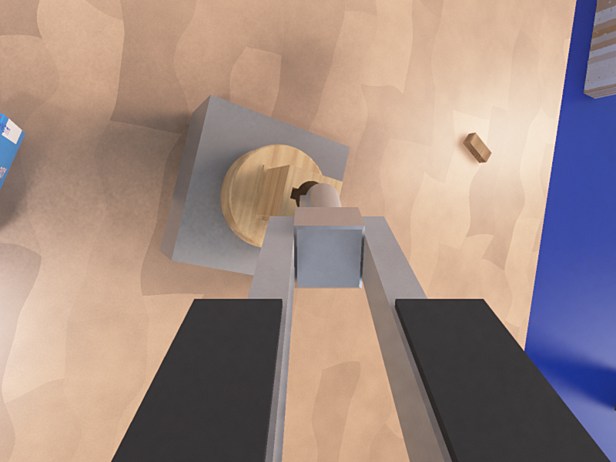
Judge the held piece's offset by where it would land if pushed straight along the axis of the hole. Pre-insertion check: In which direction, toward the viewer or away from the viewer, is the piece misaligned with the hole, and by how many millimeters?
Away from the viewer, 2.0 mm

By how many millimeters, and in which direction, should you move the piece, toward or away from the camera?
2.0 mm toward the camera

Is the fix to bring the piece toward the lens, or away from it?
Toward the lens, 2.0 mm.

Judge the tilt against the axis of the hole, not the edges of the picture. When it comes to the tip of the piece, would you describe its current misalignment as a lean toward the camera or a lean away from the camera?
Away

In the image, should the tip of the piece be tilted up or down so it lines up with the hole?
down

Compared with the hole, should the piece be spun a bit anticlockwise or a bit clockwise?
clockwise

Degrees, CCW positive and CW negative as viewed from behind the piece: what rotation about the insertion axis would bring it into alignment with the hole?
-18°

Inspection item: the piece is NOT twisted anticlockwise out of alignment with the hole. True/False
False
